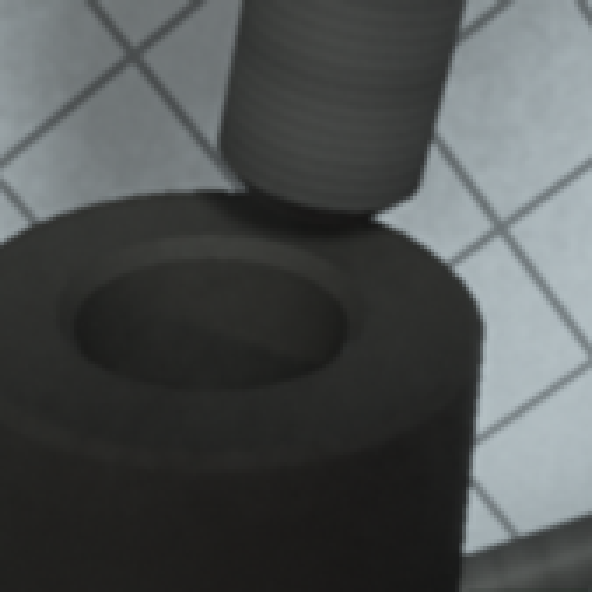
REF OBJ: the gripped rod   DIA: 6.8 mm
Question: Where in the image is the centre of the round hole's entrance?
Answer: (211, 309)
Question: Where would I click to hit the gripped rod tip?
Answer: (313, 190)
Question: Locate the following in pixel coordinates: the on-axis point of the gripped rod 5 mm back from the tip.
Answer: (345, 41)
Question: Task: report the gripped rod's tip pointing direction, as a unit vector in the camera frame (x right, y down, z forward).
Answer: [-0.16, 0.72, 0.67]
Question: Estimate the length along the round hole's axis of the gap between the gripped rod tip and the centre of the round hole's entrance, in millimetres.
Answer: 1
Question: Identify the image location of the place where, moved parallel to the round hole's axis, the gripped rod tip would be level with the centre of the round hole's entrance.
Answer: (312, 222)
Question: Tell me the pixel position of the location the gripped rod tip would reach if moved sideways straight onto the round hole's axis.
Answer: (211, 275)
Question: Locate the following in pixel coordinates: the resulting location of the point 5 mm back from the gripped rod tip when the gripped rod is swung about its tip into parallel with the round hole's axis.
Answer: (318, 38)
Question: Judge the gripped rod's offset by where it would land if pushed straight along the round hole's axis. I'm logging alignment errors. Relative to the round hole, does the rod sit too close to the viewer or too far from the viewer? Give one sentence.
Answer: It sits too far from the viewer.
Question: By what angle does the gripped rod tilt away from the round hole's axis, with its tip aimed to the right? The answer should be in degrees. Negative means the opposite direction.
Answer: -9
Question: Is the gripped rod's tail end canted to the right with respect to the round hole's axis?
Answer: yes
